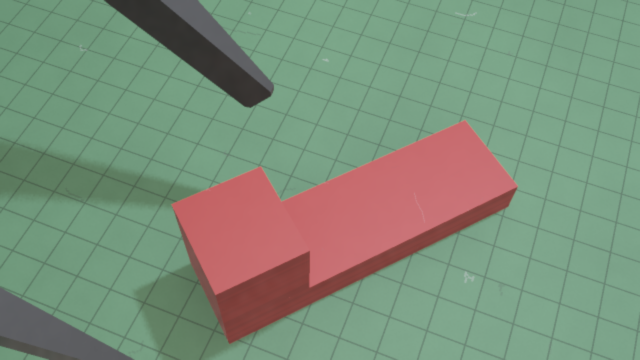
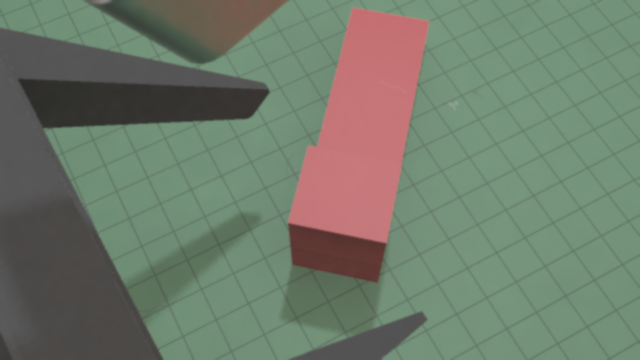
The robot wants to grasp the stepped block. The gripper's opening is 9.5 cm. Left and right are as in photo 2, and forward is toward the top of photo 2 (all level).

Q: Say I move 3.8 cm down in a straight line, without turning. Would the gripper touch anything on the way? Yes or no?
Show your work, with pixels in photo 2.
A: Path of the gripper's tip: [330, 206] to [328, 247]
Height above the table: 4.9 cm to 1.1 cm
Nothing is in the way.
Answer: No
